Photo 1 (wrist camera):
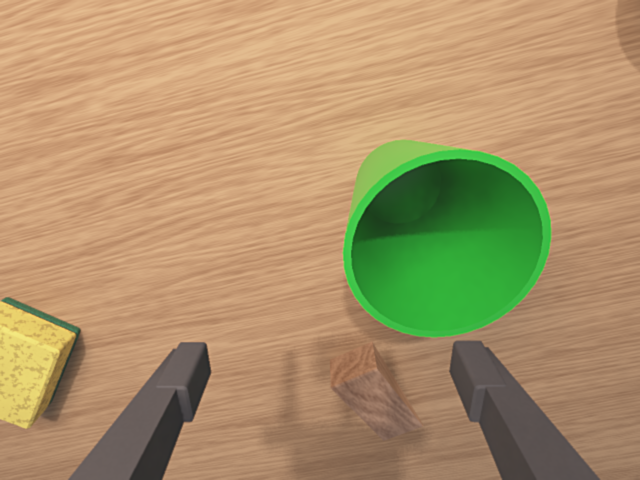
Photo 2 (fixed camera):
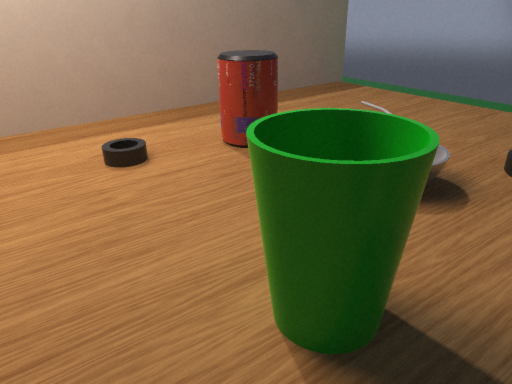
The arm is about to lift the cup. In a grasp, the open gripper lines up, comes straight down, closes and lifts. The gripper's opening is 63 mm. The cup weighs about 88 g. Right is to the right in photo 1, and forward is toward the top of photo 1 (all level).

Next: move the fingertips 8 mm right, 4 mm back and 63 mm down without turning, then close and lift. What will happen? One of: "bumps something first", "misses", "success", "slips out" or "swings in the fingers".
misses

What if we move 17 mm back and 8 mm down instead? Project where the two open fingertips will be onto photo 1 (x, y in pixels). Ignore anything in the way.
[223, 384] and [434, 383]

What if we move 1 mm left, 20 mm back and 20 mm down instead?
[230, 365] and [420, 364]

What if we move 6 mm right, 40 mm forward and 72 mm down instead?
[265, 153] and [426, 150]

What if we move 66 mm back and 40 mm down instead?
[253, 419] and [401, 419]

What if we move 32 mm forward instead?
[194, 245] and [469, 242]

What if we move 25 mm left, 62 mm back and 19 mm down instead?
[176, 455] and [344, 455]

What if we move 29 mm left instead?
[101, 356] and [339, 355]

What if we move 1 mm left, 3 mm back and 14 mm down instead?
[219, 333] and [431, 331]
